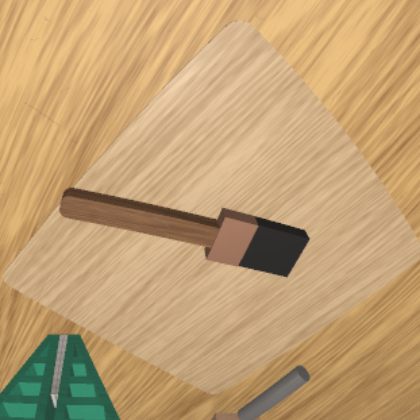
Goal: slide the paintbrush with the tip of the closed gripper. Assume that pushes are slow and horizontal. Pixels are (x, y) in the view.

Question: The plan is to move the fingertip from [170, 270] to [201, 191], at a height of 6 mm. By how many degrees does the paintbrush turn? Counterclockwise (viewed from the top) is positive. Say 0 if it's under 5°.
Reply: -31
